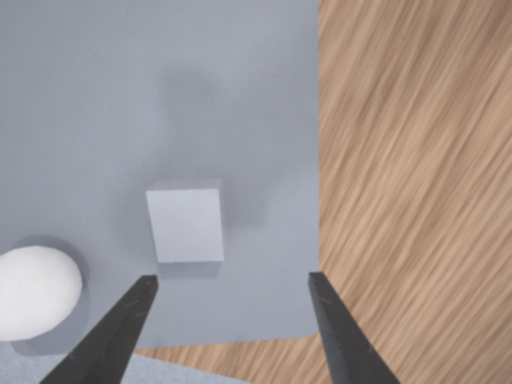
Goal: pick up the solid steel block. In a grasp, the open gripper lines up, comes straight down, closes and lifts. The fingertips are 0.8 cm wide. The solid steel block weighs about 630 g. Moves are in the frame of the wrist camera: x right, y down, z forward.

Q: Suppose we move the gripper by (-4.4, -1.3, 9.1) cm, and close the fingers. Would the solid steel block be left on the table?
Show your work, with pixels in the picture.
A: Open fingertips: (144, 225) and (230, 224)
Their height above the table: 1.5 cm
Way in: clear.
The fingers overlap it by 1.1 cm from their tips.
Width at the pads: 5.1 cm
Once gripped, the pads press on it head-on.
Weight: about 630 g
Center of mass: (190, 219), 0.3 cm horizontally from the middle of where it's gripped
The pads can hold that.
Answer: No.
